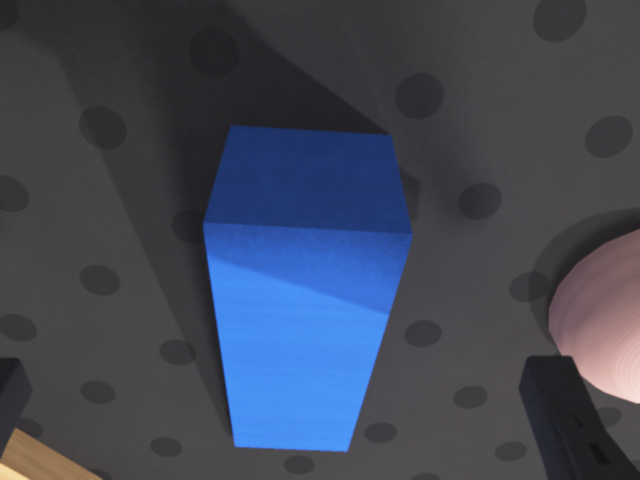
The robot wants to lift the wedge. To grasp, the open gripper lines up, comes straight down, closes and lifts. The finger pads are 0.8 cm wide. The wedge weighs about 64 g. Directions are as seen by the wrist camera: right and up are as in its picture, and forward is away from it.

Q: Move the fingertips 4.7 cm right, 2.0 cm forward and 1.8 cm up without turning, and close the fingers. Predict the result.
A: A finger hits the wedge on the way in.

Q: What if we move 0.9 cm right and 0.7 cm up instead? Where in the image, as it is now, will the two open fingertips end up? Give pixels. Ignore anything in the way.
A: (70, 339) and (565, 337)
